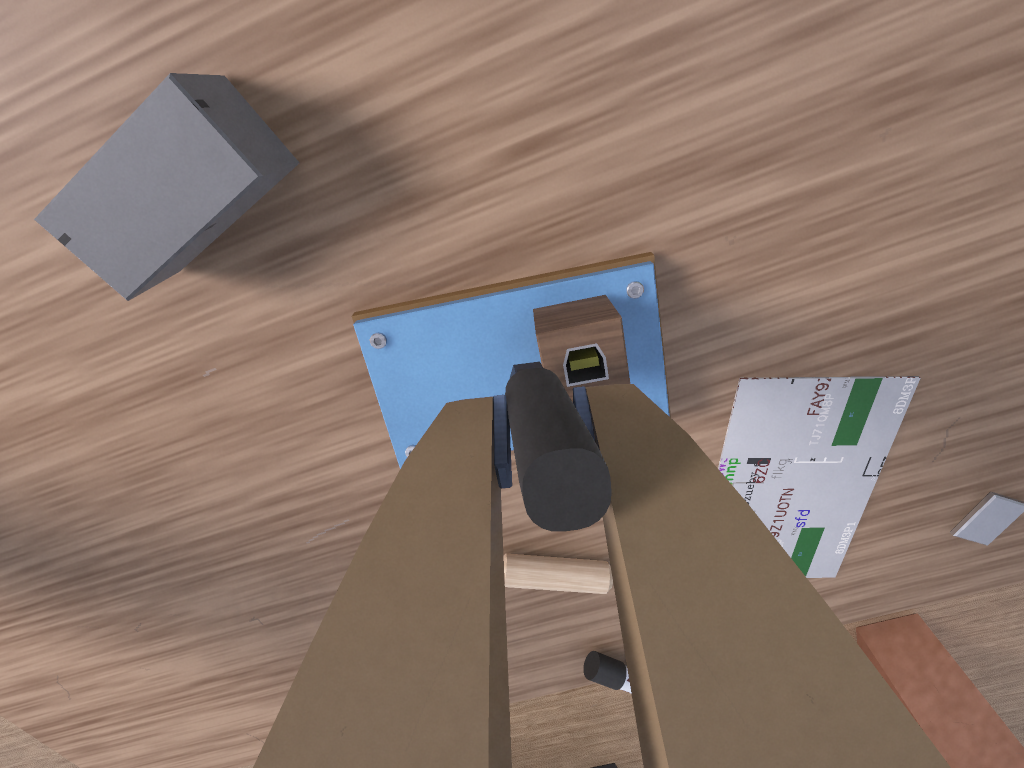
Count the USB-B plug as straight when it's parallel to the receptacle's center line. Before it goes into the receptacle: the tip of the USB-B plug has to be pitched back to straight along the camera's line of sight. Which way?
Toward the lens

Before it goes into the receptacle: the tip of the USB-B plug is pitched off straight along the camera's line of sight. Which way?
Away from the lens

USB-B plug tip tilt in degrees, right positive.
-5

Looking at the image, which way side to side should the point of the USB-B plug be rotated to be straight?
Right

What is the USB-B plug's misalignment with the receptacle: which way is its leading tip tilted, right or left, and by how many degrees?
Left, 5 degrees

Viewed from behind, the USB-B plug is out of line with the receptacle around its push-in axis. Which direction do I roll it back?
Counterclockwise

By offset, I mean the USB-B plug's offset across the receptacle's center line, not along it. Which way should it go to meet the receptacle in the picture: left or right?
Right

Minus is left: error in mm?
-13 mm
